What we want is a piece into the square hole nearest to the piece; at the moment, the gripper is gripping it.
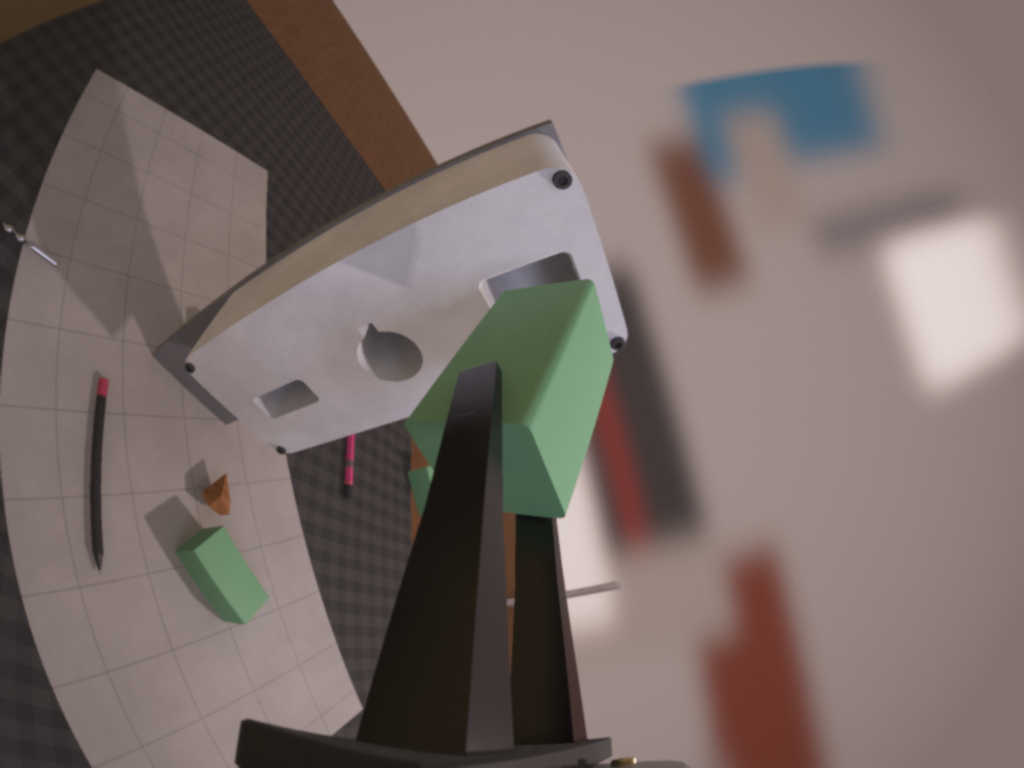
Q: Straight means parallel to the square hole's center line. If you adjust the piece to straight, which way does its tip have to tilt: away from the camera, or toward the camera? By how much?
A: Toward the camera, 7 degrees
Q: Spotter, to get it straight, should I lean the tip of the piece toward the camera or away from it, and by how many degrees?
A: Toward the camera, 7°
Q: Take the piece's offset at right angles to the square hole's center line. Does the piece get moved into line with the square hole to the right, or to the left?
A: left
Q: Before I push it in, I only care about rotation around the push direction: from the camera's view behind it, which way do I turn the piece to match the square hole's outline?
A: Counterclockwise
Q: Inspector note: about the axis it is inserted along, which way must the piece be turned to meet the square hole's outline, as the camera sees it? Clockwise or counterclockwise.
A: counterclockwise
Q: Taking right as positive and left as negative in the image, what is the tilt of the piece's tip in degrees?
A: 21°
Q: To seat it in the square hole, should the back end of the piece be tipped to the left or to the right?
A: right
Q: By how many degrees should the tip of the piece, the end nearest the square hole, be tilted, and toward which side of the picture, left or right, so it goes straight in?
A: 21° to the left
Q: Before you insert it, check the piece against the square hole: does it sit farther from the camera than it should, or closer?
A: Closer
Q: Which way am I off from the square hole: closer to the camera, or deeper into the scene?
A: Closer to the camera.
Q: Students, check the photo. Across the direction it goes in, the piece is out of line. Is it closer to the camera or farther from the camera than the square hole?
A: Closer
